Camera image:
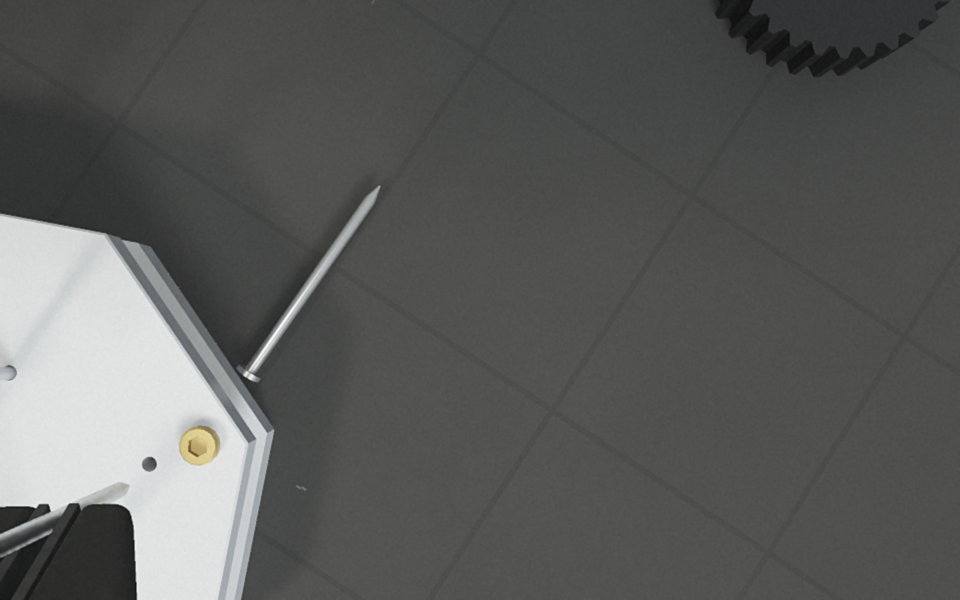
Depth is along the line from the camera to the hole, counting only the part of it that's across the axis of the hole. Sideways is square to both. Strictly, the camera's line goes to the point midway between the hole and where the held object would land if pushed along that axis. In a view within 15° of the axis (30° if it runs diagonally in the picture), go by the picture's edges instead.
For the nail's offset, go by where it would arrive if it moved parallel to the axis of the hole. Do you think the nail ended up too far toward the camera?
Yes
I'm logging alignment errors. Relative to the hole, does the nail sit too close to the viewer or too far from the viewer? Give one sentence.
It sits too close to the viewer.
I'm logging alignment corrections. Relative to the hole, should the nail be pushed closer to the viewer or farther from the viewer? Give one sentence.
It should be pushed farther from the viewer.
